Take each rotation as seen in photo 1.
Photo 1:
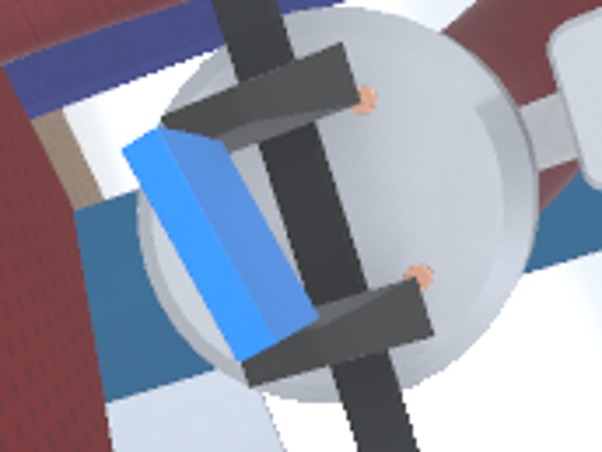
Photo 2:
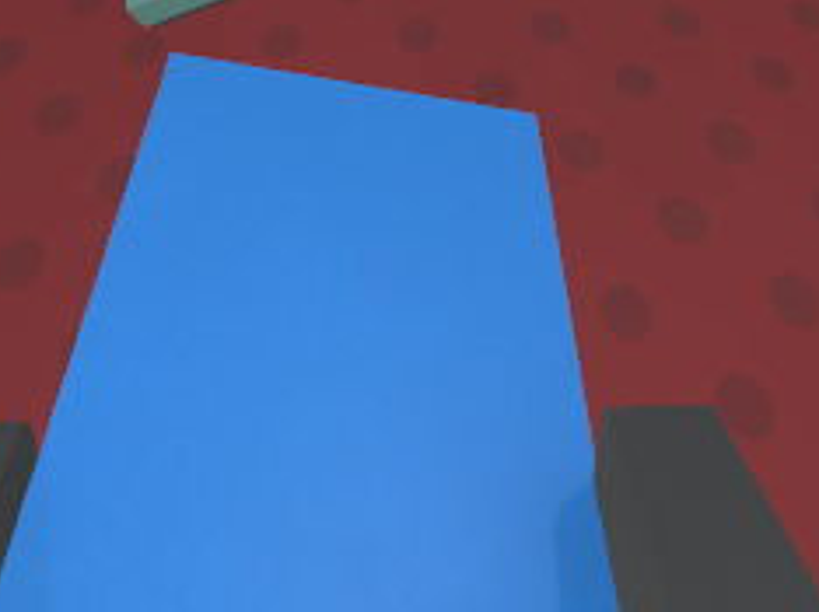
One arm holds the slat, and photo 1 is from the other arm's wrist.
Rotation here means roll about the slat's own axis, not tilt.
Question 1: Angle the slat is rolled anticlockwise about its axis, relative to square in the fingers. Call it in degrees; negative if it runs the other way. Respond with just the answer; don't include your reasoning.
11

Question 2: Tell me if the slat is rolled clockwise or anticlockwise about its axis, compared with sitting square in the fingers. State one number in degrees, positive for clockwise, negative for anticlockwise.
-11
